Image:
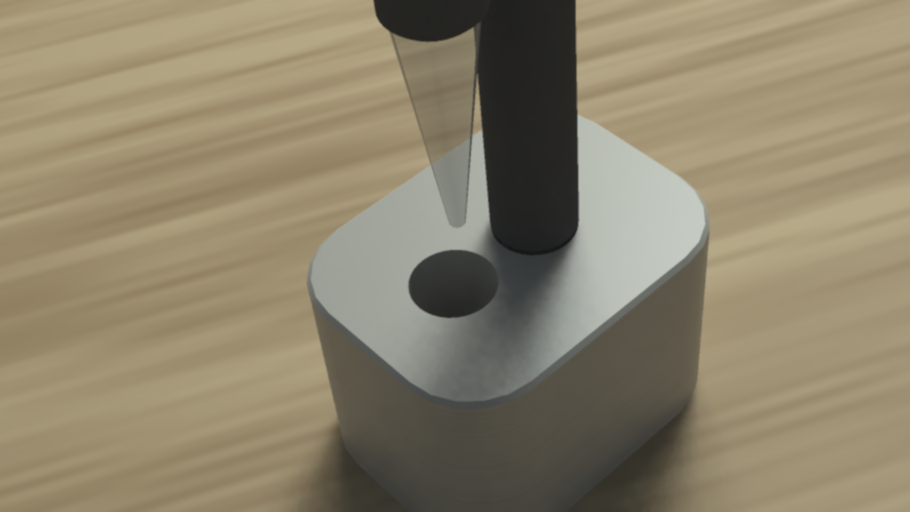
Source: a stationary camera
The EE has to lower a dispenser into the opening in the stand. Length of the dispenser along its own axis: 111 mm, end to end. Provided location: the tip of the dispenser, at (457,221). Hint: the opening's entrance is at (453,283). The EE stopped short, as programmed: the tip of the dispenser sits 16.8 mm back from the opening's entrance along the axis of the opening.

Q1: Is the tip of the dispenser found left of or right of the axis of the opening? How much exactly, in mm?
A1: right, 1.5 mm
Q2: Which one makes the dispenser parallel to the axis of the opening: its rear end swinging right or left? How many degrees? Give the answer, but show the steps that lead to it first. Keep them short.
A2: Lower end at (457,221)
30 mm back along its center line: (437,47)
If it were straight, that would be at (438,44)
The difference has a component of 1.1 px left
At about 8.57 px/mm, that's 1.1 / 8.57 = 0.1 mm
Its rear end leans asin(0.1 / 30) = 0° that way
So: 0°
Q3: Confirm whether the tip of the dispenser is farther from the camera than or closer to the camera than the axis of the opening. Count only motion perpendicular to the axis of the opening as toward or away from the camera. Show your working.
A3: Lower end at (457,221), opening at (453,283)
Gap along the axis ≈ 16.8 mm
Pushed straight in, it lands at (466,303)
Its miss has a component of 21.7 px closer to the camera
Scale that way ≈ 5.33 px/mm
Offset = 21.7 / 5.33 = 4.1 mm
So: closer
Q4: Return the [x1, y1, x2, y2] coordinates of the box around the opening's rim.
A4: [408, 249, 498, 317]
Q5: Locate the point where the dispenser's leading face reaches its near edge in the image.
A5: (458,227)
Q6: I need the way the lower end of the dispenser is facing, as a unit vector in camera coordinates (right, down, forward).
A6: [0.08, 0.66, 0.75]
